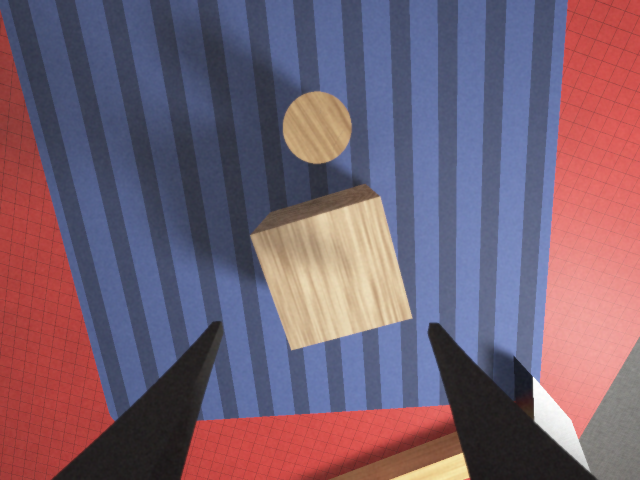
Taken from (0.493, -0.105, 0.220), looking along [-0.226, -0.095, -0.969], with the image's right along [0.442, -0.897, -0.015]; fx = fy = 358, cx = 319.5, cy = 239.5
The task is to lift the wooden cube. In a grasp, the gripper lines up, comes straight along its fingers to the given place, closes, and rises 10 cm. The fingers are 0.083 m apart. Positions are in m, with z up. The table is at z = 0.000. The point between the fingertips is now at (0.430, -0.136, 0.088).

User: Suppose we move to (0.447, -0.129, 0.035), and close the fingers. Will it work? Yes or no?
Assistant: Yes

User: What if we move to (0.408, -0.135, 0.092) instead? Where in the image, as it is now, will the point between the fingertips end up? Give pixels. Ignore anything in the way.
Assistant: (297, 373)

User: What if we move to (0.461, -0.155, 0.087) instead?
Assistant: (402, 280)

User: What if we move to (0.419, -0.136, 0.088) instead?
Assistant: (313, 348)

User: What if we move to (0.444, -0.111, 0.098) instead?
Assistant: (279, 280)

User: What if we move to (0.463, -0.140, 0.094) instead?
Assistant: (374, 267)

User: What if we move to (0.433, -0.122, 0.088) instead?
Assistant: (295, 307)

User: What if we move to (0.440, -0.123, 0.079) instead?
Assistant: (306, 284)
